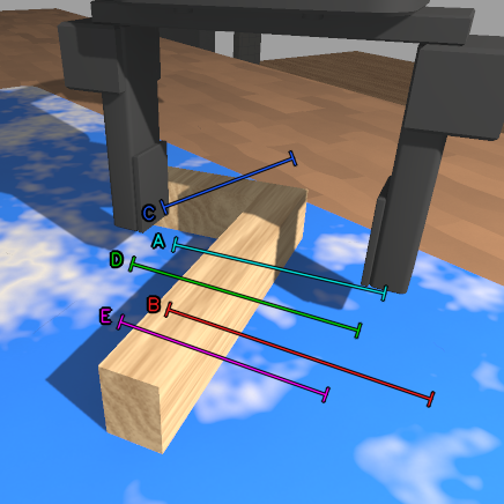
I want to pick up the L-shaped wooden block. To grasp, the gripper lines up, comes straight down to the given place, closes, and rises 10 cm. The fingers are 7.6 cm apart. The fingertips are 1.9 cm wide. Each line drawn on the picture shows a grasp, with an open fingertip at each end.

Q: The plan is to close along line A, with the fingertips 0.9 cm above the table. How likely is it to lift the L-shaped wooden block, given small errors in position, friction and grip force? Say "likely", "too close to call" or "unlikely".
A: likely
